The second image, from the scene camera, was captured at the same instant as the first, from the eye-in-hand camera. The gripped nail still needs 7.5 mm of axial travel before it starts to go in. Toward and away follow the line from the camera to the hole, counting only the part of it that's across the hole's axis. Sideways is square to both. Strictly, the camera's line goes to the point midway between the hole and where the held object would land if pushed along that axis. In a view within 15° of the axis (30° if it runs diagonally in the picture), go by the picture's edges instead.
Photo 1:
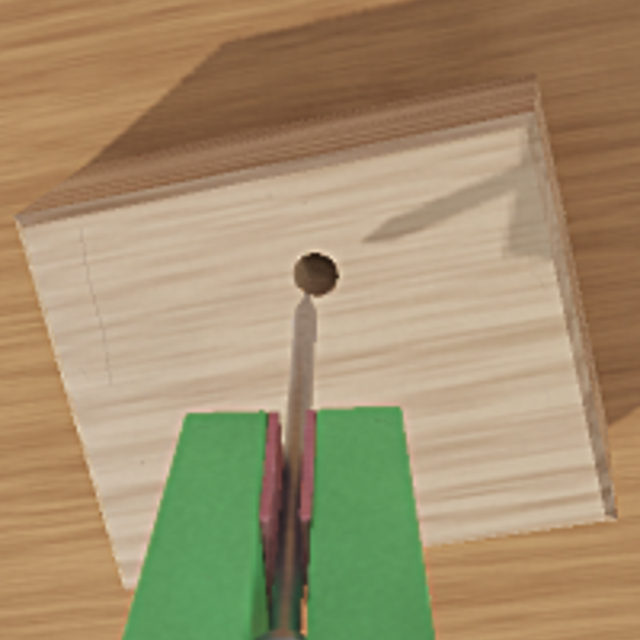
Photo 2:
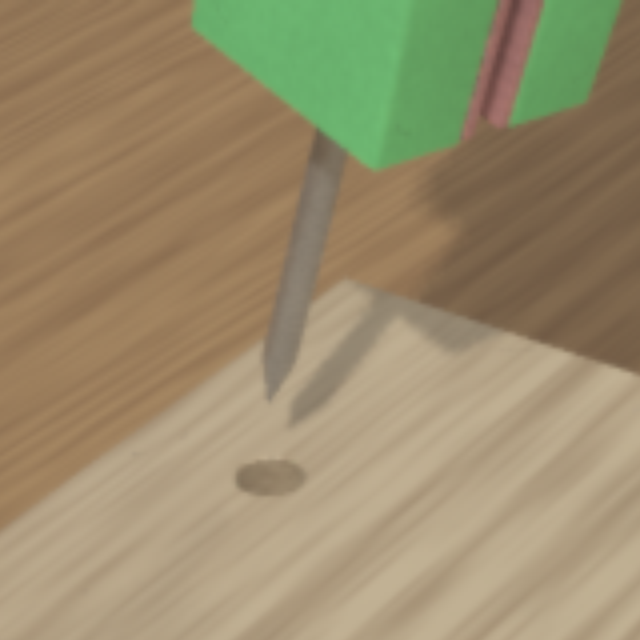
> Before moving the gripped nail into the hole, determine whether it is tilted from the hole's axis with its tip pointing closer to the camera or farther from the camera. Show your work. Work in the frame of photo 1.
Tip at (306, 294)
50 mm back along its center line: (289, 571)
If it were straight, that would be at (217, 468)
The difference has a component of 67.4 px farther from the camera
At about 9.66 px/mm, that's 67.4 / 9.66 = 7.0 mm
Its back end leans asin(7.0 / 50) = 8° that way, so its tip points closer to the camera
Answer: closer
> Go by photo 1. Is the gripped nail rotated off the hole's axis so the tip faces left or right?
left
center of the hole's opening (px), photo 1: (316, 274)
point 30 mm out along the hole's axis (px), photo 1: (273, 357)
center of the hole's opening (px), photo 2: (270, 476)
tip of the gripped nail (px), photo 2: (269, 400)
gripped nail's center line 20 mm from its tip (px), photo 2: (320, 189)
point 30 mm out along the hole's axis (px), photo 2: (254, 141)
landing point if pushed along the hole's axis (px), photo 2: (272, 477)
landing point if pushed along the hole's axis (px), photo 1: (316, 276)
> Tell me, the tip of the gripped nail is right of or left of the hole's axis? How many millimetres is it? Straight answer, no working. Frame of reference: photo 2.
right, 0.2 mm
